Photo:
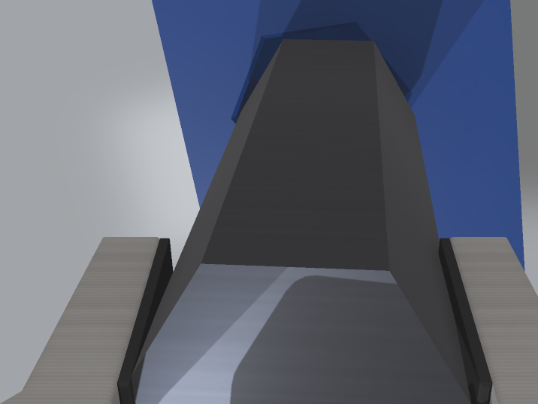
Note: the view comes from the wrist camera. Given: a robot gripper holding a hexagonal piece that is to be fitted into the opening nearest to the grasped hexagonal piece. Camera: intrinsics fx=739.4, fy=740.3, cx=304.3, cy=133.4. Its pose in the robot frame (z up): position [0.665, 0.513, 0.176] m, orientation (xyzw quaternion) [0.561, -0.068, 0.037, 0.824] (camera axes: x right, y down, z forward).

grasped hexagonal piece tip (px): (327,113)
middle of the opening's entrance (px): (320,105)
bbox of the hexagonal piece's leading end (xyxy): [246, 39, 409, 182]
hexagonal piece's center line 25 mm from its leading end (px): (322,157)
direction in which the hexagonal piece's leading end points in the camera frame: [0.07, -0.38, 0.92]
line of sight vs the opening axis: 19°
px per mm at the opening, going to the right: 4.3
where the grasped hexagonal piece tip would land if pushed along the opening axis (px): (327,105)
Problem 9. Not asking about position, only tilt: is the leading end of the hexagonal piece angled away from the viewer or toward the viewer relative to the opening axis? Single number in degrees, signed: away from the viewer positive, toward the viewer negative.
0
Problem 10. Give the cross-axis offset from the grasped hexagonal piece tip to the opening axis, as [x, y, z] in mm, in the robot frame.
[-1.5, 0.0, 0.0]
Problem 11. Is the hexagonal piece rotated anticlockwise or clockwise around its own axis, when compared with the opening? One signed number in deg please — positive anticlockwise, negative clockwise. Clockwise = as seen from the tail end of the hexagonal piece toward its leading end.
-9
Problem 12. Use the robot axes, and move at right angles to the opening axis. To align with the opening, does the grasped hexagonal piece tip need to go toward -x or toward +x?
-x
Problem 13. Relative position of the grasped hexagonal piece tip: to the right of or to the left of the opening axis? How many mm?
right, 1.5 mm
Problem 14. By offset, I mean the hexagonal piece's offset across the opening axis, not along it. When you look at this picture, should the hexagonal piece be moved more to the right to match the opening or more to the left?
left
